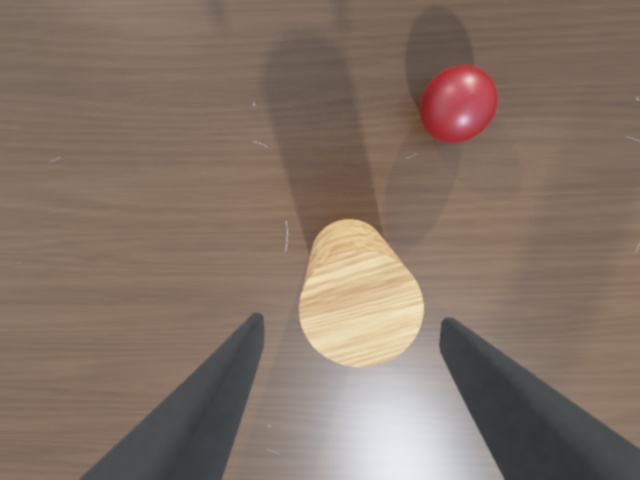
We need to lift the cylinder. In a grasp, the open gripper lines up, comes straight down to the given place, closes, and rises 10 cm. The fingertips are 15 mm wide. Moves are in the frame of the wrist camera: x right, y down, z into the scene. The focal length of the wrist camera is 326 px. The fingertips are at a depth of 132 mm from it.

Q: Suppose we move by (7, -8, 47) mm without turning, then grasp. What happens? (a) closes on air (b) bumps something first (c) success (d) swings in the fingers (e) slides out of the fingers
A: c

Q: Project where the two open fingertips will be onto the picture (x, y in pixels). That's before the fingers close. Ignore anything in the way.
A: (291, 291) and (421, 294)
